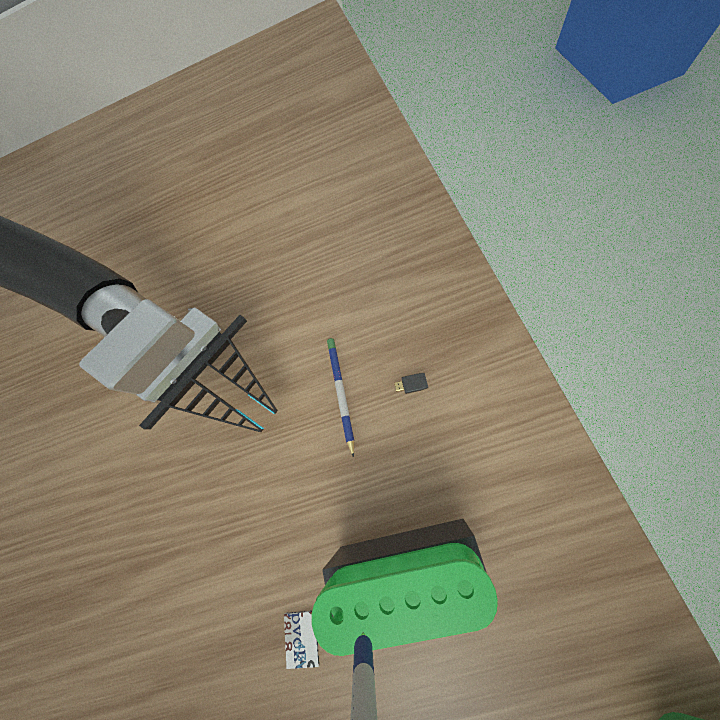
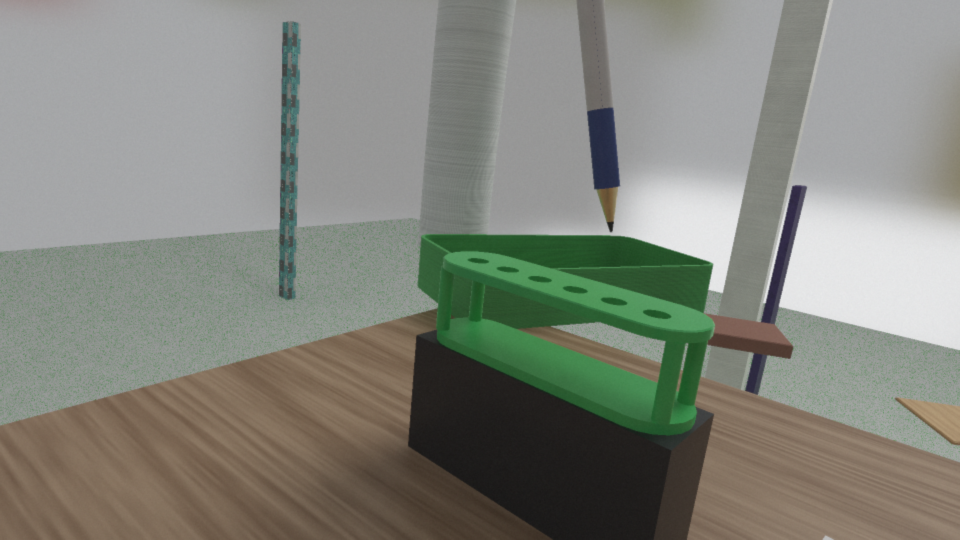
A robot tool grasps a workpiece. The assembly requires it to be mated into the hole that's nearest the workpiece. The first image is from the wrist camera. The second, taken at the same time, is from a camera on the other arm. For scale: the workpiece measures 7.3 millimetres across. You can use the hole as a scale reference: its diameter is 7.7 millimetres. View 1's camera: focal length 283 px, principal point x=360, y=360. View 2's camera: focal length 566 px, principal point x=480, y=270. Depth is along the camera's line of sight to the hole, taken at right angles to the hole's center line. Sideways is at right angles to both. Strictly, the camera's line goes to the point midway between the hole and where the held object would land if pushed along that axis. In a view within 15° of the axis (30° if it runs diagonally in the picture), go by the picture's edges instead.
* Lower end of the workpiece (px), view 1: x=363, y=633
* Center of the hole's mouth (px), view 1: x=361, y=610
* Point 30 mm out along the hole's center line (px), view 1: x=347, y=649
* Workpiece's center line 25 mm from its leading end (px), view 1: x=363, y=662
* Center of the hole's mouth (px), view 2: x=614, y=301
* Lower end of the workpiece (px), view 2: x=611, y=232
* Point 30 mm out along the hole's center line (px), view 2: x=630, y=198
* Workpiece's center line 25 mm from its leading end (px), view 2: x=603, y=144
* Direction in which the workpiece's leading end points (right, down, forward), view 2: [0.13, 0.98, 0.17]
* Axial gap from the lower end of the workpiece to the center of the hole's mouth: 19.5 mm
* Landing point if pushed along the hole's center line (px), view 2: x=601, y=297
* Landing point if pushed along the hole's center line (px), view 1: x=370, y=609

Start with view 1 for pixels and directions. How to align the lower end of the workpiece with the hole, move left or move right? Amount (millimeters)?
3.9 mm left

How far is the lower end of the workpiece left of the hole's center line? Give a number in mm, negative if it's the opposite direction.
-3.9

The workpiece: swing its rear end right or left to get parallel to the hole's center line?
Left

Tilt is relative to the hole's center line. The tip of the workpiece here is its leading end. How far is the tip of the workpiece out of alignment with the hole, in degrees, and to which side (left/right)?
7 degrees, left

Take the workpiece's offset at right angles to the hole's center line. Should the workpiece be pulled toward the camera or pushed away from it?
pushed

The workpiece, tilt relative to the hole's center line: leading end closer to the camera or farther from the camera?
Farther

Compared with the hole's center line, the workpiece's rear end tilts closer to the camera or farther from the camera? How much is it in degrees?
12° closer
